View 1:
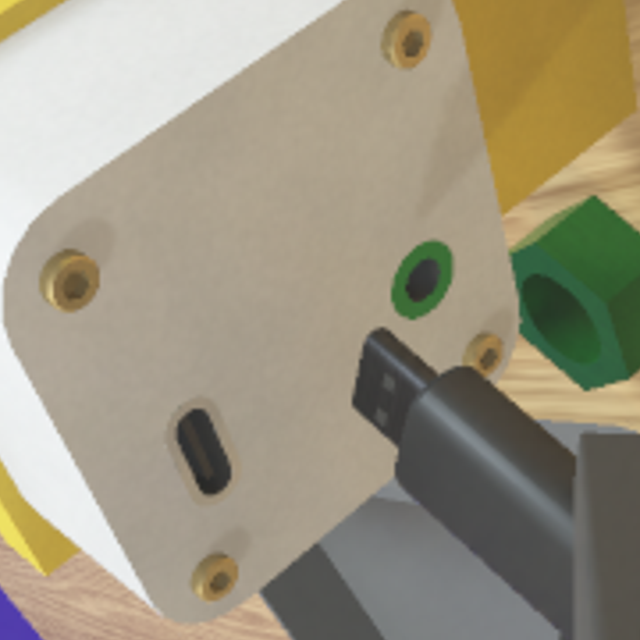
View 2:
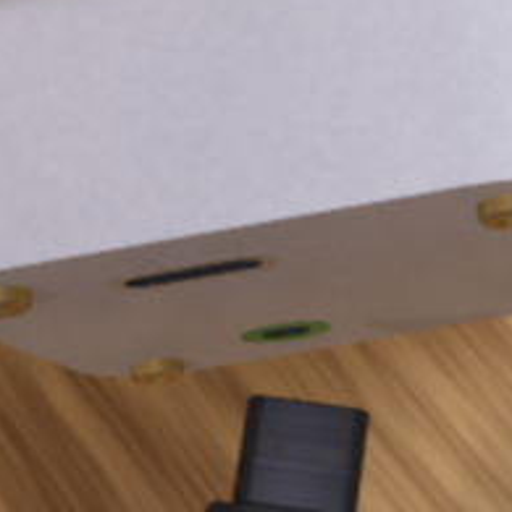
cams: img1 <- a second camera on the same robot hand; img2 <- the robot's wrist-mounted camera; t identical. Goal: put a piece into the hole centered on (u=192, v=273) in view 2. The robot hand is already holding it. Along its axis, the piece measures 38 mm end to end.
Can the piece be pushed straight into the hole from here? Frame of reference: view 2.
No. Swing the piece's rear end 15° right and 2° toward the camera, pivoting on its tip. Turn it 16° counterclockwise, as seen from its rear end. Shift the piece 6.7 mm left and 10.6 mm toward the camera. Then push it straight in.
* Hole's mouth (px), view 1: (204, 453)
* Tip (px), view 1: (367, 366)
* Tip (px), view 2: (309, 403)
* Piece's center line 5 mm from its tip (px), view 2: (298, 480)
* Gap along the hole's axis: 7.2 mm
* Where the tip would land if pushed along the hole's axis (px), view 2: (298, 296)
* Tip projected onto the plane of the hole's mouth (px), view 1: (305, 327)
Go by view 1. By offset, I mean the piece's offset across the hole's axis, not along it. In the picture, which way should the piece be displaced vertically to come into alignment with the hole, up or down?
Down
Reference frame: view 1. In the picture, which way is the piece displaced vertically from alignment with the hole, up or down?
Up
